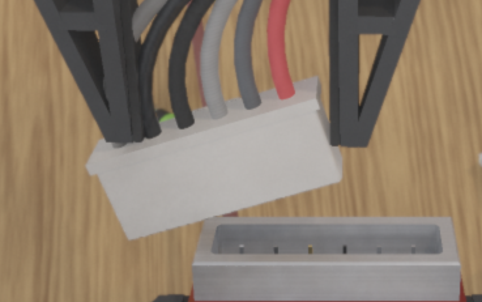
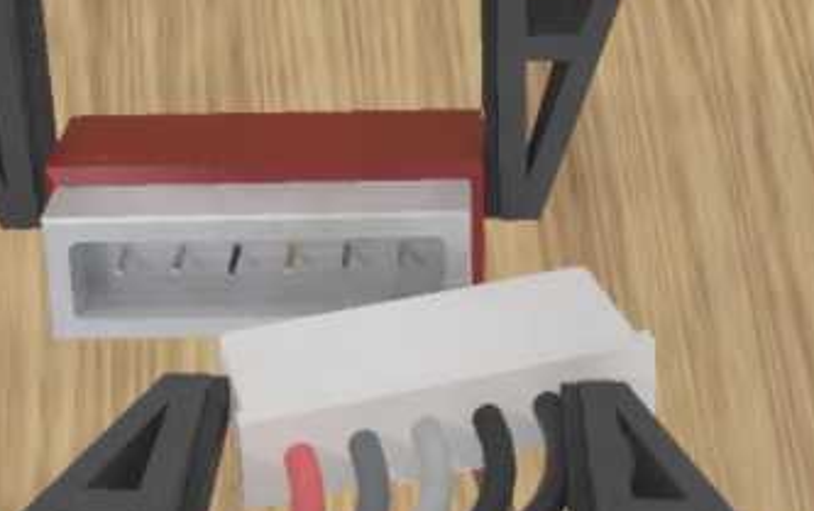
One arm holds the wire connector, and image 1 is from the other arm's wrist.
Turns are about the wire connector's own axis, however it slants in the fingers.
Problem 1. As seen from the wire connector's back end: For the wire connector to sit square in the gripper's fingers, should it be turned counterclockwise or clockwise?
Clockwise
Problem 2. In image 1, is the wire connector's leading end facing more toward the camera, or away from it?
Away
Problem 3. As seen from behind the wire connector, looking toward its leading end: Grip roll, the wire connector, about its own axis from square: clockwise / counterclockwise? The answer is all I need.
Counterclockwise
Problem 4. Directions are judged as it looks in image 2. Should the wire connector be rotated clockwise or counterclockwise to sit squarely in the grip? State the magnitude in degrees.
Clockwise, 3 degrees
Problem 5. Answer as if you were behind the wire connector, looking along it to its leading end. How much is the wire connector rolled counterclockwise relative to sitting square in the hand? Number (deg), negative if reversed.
3
